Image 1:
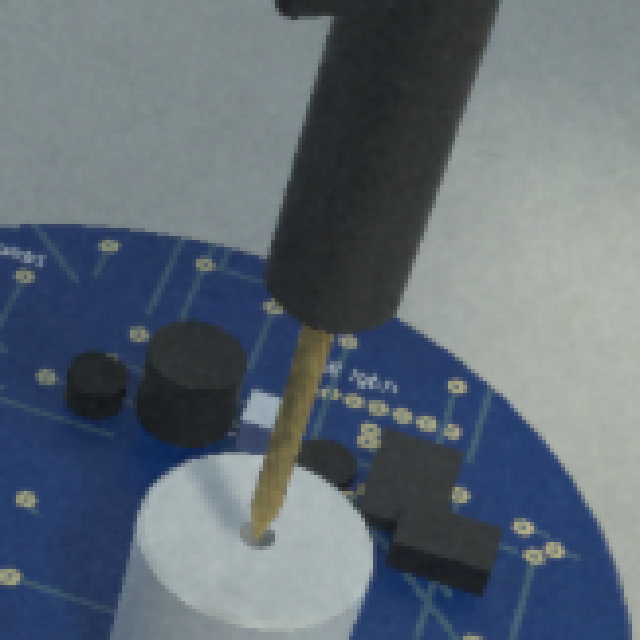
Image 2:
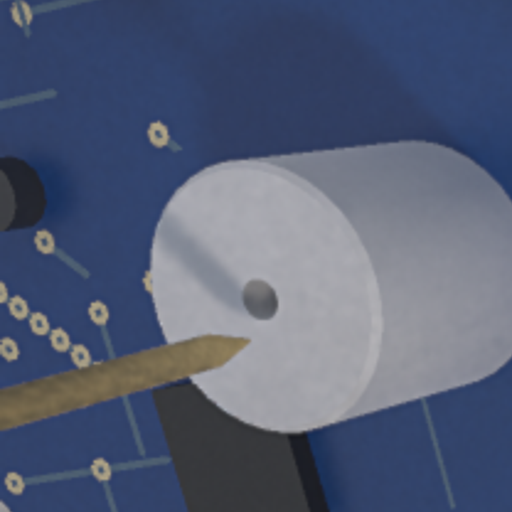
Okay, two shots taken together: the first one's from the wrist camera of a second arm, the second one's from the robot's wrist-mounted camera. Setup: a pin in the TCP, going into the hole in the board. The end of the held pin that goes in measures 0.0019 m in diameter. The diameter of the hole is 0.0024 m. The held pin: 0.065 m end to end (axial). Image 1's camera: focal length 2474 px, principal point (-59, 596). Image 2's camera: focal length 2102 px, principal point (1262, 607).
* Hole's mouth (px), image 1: (257, 535)
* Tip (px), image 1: (256, 537)
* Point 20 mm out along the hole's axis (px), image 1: (323, 304)
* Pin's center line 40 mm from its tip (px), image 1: (409, 28)
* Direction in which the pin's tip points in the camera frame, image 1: [-0.10, 0.63, 0.77]
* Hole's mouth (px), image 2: (260, 299)
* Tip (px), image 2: (248, 340)
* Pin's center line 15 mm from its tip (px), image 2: (38, 399)
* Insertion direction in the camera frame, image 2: [0.27, -0.28, 0.92]
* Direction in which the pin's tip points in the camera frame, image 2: [0.25, -0.31, 0.92]
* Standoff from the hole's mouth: 1.9 mm
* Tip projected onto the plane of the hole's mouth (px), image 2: (272, 335)
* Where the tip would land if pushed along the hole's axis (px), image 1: (250, 557)
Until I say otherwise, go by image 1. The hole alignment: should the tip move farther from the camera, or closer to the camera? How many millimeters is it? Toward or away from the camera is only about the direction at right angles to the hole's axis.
Farther, 2.1 mm
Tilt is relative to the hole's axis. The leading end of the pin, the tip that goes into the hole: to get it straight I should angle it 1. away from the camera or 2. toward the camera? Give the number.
2
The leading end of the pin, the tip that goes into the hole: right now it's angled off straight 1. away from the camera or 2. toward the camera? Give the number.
1
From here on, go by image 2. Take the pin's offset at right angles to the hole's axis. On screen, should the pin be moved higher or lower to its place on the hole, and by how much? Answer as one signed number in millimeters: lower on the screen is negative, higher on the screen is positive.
+2.1 mm
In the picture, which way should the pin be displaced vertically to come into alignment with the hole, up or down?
Up
